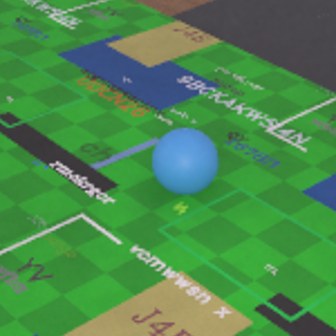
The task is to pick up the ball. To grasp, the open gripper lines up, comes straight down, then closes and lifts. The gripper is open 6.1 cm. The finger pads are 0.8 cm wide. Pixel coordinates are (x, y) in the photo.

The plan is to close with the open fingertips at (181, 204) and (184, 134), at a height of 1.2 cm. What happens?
It's held firmly, and lifts cleanly.
